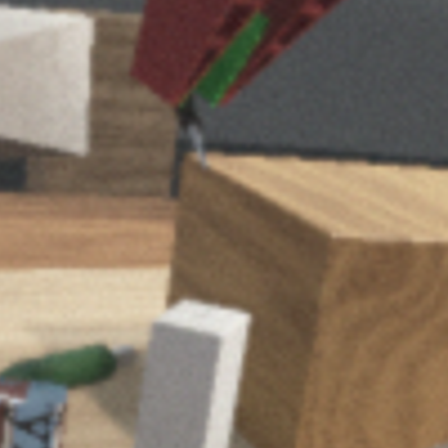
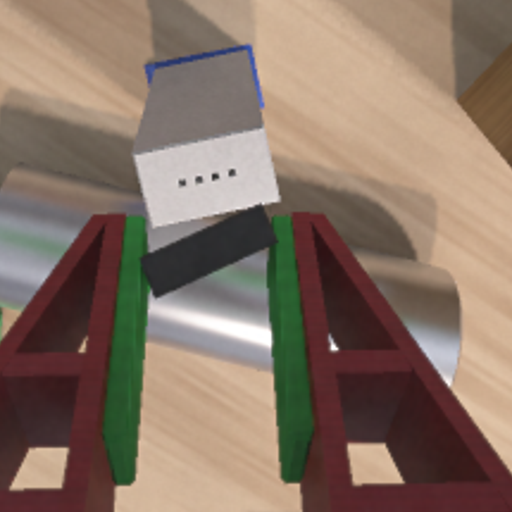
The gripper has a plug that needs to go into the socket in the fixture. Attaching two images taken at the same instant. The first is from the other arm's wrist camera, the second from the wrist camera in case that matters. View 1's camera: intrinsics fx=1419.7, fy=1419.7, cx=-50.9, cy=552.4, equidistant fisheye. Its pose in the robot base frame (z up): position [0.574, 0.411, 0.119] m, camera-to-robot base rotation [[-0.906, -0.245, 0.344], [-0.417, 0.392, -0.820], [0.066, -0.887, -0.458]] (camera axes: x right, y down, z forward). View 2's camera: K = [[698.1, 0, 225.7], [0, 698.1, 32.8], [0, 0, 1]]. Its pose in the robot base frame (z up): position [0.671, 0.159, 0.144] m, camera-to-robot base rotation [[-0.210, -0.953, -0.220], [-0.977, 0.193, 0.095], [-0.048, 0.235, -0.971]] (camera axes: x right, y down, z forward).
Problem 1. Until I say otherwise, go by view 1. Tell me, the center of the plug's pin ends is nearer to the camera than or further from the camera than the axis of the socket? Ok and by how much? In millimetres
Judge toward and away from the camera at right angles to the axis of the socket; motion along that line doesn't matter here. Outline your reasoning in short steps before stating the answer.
View 1: tip at [205, 166], socket at [202, 316]
View 2: tip at [209, 245], socket at [206, 178]
Let g be the gap along the axis, d the offset away from view 1's camera, and s the offset to the right in view 1
s ≈ -3.2 mm
In view 1 it looks 26.0 mm out along the axis: 0.98 g + 0.22 d = 26.0
In view 2 it looks 0.3 mm across the axis (right is positive): 0.9 d + 0.43 s = 0.3
Solving: g = 26.1 mm, d = 1.9 mm
Answer: 1.9 mm further
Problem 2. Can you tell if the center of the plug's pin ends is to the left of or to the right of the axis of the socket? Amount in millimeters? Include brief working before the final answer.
Tip at [205, 166], socket at [202, 316]
Gap along the axis ≈ 26.2 mm
Pushed straight in, it lands at [184, 311]
Its miss has a component of 17.9 px to the left
Scale that way ≈ 5.66 px/mm
Offset = 17.9 / 5.66 = 3.2 mm
Answer: 3.2 mm left
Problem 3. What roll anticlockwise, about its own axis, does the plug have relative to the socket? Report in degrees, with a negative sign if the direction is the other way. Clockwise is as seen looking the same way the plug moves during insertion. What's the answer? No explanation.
11
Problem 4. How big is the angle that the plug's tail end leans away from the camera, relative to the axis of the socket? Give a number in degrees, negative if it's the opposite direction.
13
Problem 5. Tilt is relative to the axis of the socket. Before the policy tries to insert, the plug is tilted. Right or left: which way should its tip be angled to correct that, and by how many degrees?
Left, 26 degrees
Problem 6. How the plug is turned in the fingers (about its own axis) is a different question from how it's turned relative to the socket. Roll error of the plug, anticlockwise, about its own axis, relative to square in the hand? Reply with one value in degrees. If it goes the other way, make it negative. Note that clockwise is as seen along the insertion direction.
23
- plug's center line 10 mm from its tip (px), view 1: [187, 112]
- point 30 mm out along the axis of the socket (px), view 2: [206, 294]
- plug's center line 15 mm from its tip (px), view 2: [209, 248]
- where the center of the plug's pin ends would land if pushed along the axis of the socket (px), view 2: [208, 155]
